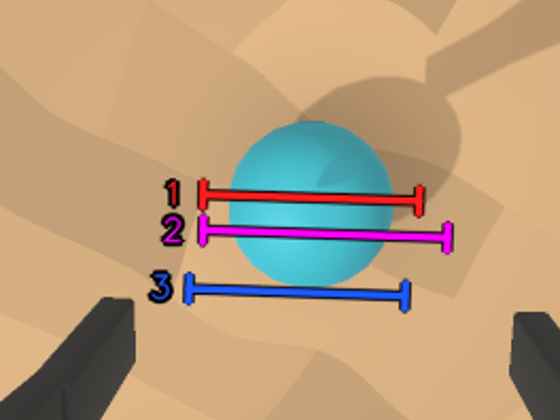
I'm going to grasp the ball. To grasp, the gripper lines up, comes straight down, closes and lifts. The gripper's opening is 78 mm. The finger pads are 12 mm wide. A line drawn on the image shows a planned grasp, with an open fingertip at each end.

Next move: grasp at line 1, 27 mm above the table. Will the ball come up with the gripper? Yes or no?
Yes
